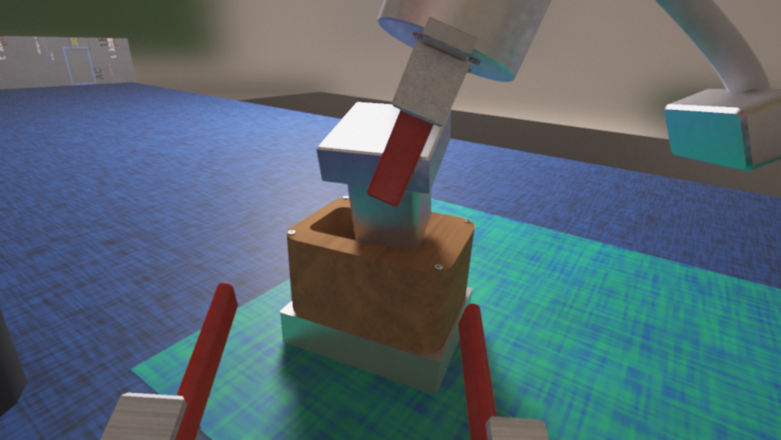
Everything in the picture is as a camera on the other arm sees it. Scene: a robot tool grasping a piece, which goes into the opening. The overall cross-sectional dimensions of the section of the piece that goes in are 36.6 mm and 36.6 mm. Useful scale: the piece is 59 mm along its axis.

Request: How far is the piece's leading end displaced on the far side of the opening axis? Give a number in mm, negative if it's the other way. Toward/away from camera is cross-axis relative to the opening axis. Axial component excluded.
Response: -12.9
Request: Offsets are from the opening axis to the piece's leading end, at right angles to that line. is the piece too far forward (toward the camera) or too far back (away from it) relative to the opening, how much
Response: too far forward, 12.9 mm
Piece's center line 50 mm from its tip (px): (389, 144)
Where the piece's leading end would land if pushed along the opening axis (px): (393, 232)
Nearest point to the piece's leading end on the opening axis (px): (353, 214)
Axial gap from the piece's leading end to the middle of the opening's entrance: 5.1 mm
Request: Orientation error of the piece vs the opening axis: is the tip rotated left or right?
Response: Right
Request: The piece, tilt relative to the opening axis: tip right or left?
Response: Right
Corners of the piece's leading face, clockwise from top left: (373, 202), (432, 209), (418, 251), (352, 240)
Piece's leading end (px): (394, 224)
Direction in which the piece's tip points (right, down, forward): [0.05, 0.79, 0.62]
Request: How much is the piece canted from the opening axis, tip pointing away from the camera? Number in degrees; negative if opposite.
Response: 14
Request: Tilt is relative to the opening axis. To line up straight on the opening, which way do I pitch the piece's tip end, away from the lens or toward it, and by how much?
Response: Toward the lens, 14°
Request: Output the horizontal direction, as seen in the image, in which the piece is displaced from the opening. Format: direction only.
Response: right
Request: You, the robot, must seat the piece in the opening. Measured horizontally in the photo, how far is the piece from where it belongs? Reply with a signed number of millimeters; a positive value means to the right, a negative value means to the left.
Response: +23.3 mm
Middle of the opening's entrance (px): (353, 222)
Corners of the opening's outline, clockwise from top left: (305, 229), (340, 205), (398, 217), (369, 243)
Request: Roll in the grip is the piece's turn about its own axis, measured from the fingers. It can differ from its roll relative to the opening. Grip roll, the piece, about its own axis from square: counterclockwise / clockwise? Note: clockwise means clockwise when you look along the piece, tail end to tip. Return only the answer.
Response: Clockwise
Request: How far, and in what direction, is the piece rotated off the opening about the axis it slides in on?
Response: 6 degrees counterclockwise
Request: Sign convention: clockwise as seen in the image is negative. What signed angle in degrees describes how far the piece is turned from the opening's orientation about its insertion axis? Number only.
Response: 6
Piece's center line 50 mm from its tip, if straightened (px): (397, 135)
